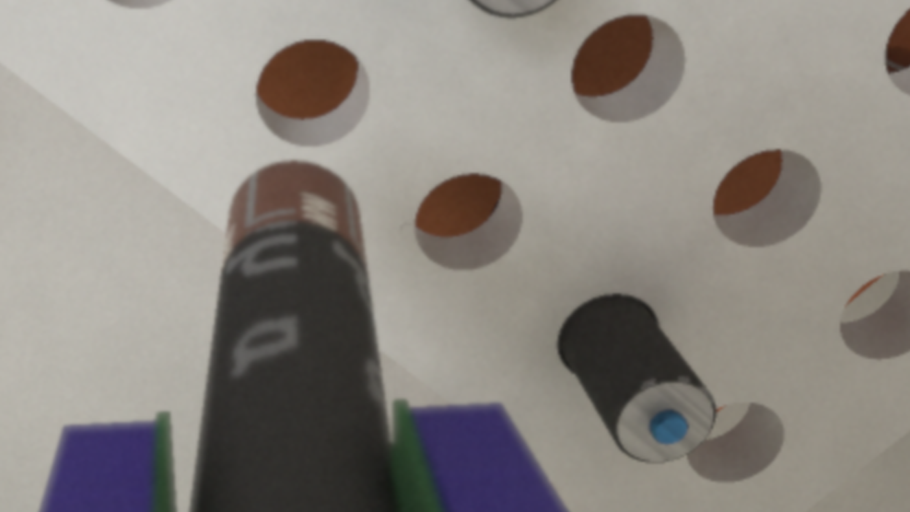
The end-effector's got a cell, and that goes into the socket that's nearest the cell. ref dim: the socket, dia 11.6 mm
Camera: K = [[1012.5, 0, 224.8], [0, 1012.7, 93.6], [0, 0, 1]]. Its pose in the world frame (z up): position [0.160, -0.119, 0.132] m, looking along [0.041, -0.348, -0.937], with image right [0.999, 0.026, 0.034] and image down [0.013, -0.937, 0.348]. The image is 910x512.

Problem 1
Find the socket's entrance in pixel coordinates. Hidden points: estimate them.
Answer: (312, 94)
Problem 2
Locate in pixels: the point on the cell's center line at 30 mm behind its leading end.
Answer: (294, 481)
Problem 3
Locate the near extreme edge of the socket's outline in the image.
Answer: (299, 41)
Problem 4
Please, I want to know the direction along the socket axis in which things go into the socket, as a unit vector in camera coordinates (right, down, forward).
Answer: [-0.03, -0.35, 0.94]
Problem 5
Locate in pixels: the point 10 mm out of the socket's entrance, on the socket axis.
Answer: (325, 132)
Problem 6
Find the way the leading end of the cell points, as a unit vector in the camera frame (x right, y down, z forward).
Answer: [0.06, -0.34, 0.94]
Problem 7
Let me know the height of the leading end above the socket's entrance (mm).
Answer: 23.3 mm
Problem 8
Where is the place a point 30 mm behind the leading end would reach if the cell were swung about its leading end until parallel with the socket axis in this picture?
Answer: (350, 484)
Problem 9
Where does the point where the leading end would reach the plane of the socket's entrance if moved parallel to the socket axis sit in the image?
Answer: (271, 112)
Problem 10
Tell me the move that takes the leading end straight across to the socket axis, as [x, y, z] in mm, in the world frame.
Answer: [4.1, 2.0, 0.0]
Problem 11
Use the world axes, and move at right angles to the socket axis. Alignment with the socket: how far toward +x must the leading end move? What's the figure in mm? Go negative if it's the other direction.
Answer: +4.1
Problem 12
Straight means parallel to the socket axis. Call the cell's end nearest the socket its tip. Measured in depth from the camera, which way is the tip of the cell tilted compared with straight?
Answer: Away from the camera
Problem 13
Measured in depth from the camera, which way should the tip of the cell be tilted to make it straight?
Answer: Toward the camera
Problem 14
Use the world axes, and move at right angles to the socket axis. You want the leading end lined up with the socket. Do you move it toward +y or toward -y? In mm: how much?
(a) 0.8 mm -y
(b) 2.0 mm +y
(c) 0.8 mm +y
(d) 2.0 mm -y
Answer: b
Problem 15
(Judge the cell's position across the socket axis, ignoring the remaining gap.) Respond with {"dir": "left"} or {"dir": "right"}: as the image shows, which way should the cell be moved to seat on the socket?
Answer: {"dir": "right"}
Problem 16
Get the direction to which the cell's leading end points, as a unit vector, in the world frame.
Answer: [0.10, 0.00, -1.00]
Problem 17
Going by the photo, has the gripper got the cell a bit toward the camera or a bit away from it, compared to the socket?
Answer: A bit away from the camera, 0.7 mm.
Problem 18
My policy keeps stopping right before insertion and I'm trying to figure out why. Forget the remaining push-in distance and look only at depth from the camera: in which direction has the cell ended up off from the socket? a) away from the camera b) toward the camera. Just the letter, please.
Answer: a
